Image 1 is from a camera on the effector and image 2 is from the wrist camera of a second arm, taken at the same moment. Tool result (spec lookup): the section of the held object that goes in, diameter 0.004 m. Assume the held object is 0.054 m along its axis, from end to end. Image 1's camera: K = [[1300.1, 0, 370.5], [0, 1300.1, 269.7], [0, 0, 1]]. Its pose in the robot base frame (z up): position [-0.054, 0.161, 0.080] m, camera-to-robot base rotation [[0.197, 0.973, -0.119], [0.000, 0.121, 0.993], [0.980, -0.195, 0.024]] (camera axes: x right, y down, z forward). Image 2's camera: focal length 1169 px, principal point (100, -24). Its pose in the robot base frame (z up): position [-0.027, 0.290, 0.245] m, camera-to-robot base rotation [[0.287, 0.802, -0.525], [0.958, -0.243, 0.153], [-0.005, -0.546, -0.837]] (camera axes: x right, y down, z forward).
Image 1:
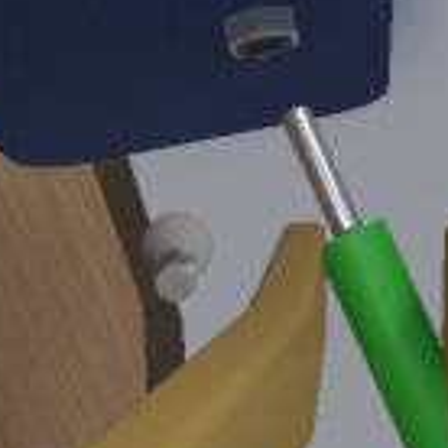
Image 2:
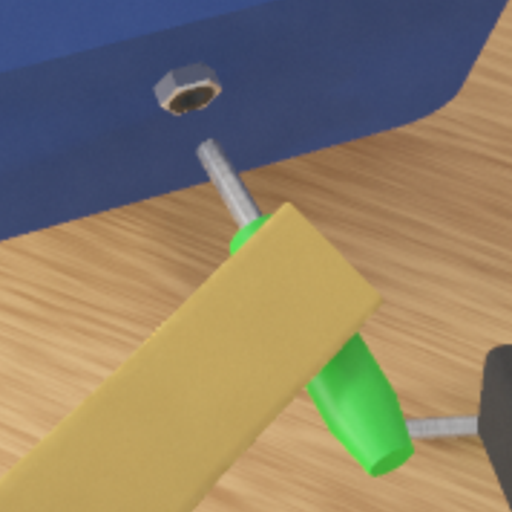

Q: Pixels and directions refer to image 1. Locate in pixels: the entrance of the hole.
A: (264, 45)
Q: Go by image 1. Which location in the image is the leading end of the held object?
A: (292, 108)
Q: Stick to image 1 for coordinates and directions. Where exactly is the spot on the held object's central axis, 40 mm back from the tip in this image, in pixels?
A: (418, 387)
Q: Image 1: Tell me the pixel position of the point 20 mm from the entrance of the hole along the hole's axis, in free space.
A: (293, 191)
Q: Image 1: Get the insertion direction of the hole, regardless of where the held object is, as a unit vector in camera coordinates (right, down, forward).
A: [-0.20, -0.97, 0.12]
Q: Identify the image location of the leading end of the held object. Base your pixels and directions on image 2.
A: (206, 145)
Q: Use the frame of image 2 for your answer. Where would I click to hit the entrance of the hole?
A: (191, 99)
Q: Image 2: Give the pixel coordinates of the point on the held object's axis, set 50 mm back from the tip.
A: (376, 435)
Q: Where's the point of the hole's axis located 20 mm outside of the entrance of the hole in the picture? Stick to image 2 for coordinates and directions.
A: (234, 212)
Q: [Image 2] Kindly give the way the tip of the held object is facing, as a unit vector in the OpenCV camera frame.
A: [-0.37, -0.63, 0.68]
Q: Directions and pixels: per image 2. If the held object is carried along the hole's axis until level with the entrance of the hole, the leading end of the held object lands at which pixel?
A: (187, 94)
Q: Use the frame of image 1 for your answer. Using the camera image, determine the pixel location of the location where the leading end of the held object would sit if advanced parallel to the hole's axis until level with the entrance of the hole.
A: (279, 40)
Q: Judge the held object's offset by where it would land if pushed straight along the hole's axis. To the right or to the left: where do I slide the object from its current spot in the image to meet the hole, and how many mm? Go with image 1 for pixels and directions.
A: To the left, 2.1 mm
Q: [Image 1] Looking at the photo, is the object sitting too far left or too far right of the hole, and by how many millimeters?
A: Too far right, 2.1 mm
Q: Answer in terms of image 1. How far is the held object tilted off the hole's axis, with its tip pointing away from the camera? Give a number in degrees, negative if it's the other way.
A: -5.4
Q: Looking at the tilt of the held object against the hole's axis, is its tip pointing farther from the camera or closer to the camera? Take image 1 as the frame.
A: Closer
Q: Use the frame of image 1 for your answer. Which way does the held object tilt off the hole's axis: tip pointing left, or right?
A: Left
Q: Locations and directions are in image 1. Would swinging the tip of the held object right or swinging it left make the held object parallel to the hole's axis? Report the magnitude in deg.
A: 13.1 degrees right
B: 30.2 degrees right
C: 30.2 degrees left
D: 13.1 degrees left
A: A
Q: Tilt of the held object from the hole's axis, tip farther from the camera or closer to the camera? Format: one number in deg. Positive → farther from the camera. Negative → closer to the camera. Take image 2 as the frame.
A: 11.6
